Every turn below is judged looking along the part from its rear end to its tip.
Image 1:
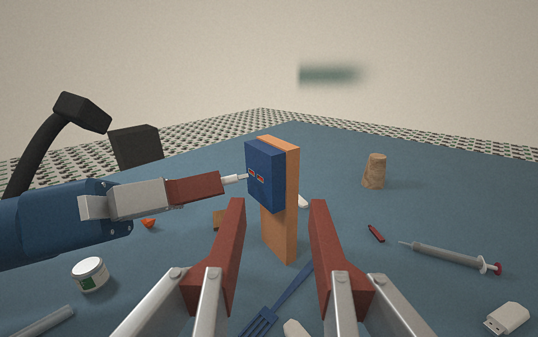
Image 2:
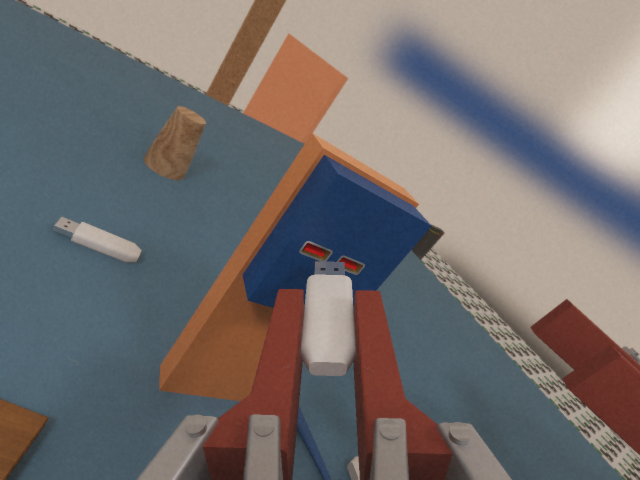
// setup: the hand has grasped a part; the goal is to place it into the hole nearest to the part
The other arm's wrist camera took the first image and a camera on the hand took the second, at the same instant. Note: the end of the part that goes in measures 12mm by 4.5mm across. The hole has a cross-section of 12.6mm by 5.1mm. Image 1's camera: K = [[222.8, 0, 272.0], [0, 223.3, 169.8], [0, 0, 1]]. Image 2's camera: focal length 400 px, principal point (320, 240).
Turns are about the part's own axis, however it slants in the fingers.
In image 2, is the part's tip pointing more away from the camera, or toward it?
Away

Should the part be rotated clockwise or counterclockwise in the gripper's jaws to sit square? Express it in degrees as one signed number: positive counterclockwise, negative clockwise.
0
